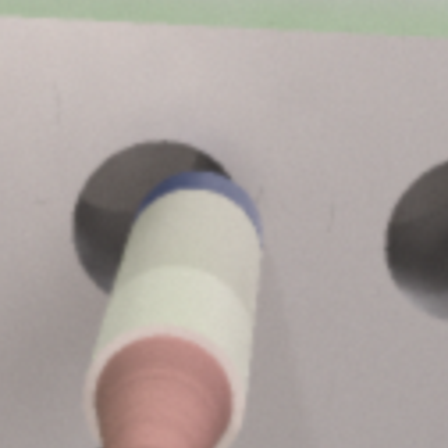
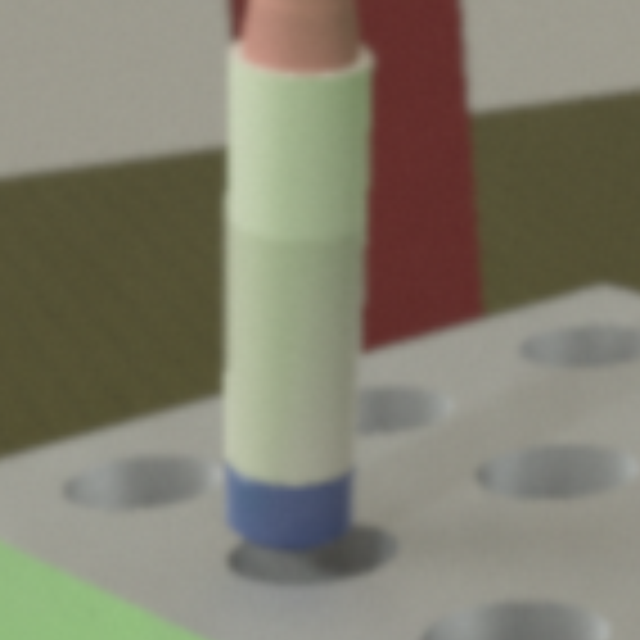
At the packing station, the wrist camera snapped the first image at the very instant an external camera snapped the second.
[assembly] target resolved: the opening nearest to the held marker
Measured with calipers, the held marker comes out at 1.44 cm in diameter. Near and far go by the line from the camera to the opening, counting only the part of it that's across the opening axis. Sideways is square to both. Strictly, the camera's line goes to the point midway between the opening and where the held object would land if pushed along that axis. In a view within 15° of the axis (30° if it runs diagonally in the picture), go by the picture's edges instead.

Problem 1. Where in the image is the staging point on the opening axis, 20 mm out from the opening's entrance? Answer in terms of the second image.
(296, 379)
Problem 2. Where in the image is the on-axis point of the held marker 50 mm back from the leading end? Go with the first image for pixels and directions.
(166, 386)
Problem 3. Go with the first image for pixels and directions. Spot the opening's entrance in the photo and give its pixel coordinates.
(158, 225)
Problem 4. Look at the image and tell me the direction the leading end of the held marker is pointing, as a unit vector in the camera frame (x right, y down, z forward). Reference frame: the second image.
[-0.06, 0.86, 0.51]
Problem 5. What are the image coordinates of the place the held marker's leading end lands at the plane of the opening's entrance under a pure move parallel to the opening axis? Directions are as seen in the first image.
(195, 226)
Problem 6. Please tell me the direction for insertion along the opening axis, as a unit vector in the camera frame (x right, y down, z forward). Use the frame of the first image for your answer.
[-0.02, -0.36, 0.93]
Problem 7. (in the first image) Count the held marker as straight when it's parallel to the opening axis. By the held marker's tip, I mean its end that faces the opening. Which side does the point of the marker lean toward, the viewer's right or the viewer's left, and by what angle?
The viewer's right, 9°
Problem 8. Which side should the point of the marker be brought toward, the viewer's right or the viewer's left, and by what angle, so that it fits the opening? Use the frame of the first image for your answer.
The viewer's left, 9°
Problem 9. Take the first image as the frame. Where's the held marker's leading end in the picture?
(198, 232)
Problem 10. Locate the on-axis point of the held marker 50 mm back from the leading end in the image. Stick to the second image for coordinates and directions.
(300, 91)
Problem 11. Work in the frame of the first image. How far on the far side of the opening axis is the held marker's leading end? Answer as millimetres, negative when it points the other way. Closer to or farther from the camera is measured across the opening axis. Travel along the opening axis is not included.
1.8
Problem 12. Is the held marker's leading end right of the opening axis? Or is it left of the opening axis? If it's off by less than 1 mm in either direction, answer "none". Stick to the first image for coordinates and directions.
right
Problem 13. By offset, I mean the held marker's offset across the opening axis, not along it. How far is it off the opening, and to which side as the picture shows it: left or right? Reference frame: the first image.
3.9 mm to the right
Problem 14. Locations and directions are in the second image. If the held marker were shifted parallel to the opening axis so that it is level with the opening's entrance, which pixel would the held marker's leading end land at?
(290, 544)
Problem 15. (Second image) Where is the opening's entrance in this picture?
(313, 552)
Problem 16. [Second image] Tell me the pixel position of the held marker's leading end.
(288, 525)
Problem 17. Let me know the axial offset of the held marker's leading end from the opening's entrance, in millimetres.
2.3 mm
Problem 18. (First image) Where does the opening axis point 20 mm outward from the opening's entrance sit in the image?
(177, 277)
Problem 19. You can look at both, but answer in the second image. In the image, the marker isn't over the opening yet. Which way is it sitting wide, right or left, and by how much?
Left, 2.4 mm
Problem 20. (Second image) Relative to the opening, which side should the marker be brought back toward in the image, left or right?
Right
